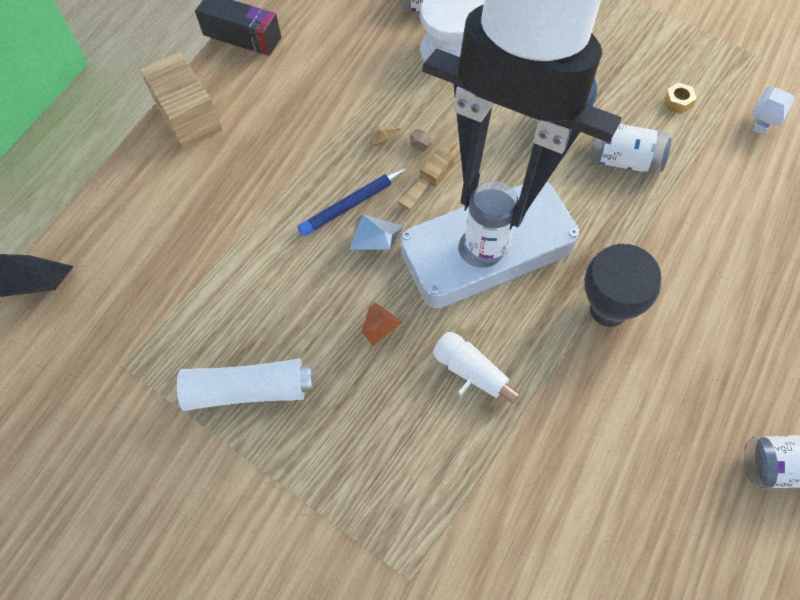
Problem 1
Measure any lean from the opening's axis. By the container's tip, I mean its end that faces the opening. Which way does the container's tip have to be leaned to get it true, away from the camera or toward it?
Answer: Away

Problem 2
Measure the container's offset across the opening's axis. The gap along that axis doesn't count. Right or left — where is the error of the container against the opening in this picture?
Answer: Right

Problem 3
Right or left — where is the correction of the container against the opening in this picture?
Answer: Left

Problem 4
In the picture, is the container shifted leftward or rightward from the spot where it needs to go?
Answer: It's shifted rightward.
